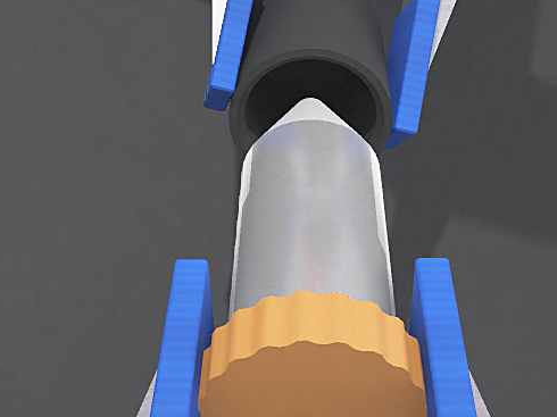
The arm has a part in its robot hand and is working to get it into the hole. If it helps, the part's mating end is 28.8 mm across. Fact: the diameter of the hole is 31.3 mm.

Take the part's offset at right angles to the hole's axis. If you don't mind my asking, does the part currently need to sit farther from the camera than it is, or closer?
farther
